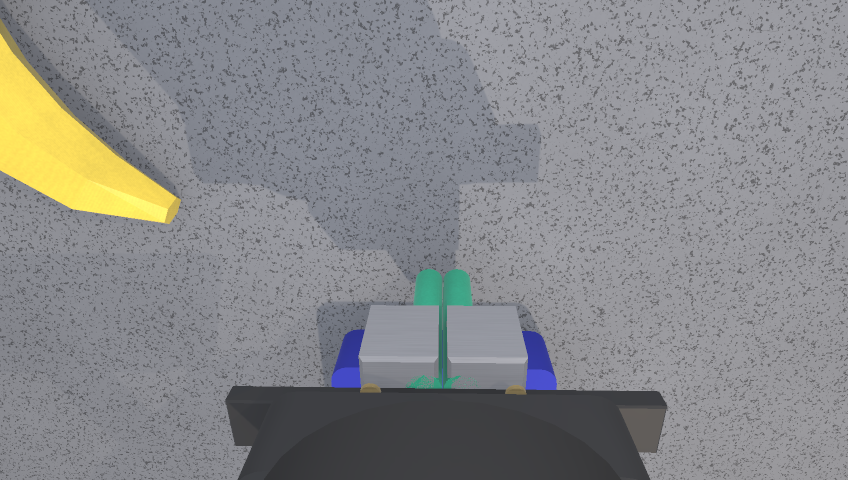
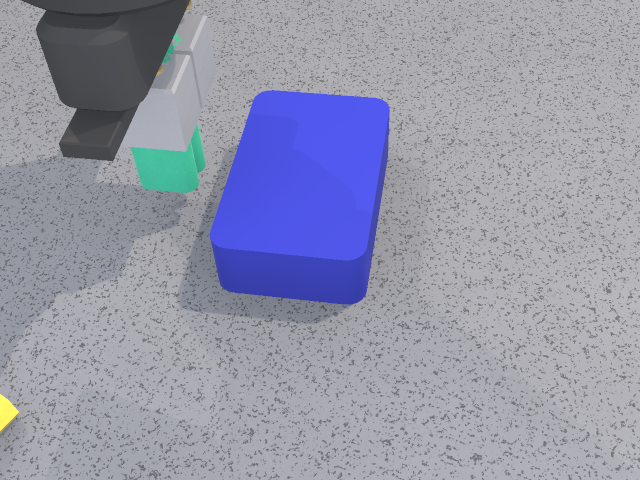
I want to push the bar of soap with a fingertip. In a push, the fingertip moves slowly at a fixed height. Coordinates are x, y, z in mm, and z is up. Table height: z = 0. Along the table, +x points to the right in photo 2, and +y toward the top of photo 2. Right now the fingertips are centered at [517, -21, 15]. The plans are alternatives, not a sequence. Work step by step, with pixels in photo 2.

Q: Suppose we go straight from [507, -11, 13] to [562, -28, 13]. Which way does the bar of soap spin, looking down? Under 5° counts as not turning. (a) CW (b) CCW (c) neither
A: Center of mass: [307, 190]
Path: [150, 157] to [295, 186]
The line of the push goes through the center of mass.
That leaves almost no lever to turn it.
Answer: c

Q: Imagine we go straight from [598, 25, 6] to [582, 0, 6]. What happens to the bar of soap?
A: Center of mass: [307, 190]
Path: [385, 103] to [349, 145]
Looking along the push, its line passes 2 mm right of the center of mass.
That leaves almost no lever to turn it.
Answer: It slides along with almost no turn.

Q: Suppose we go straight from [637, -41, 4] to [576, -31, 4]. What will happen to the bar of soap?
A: Center of mass: [307, 190]
Path: [505, 224] to [333, 208]
The line of the push goes through the center of mass.
That leaves almost no lever to turn it.
Answer: It slides along with almost no turn.
